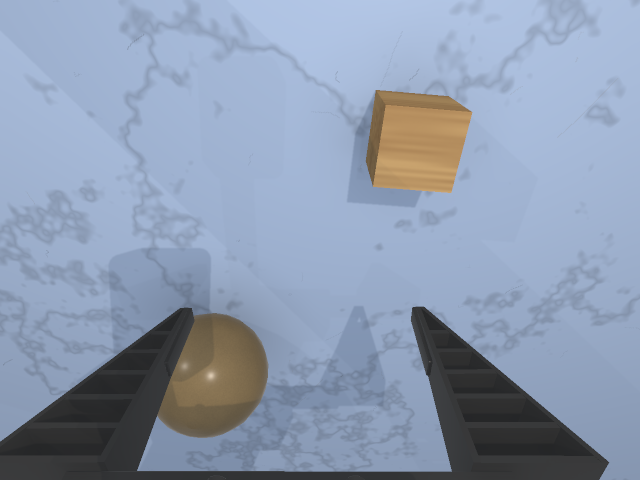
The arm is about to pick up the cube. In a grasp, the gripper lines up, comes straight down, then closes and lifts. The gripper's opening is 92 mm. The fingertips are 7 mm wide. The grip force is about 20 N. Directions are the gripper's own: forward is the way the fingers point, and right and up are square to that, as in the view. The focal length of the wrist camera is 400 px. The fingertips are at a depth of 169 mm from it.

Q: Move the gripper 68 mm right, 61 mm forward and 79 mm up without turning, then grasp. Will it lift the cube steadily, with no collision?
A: No.
